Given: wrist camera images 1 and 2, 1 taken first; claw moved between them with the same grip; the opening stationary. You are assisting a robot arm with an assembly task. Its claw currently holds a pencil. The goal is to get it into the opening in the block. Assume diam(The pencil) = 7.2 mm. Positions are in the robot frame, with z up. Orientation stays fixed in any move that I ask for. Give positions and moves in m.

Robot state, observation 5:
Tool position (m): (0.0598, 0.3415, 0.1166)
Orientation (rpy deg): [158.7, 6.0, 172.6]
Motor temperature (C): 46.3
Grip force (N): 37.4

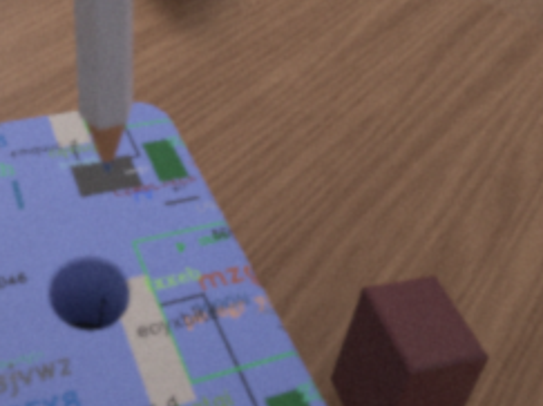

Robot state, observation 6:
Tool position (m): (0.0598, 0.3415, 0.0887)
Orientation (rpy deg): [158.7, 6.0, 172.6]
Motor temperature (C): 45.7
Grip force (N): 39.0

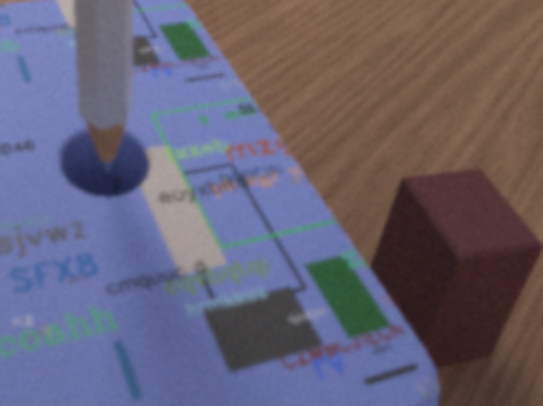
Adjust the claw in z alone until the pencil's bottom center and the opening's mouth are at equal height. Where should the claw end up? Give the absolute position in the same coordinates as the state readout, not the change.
(0.0598, 0.3415, 0.0876)
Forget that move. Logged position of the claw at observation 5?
(0.0598, 0.3415, 0.1166)
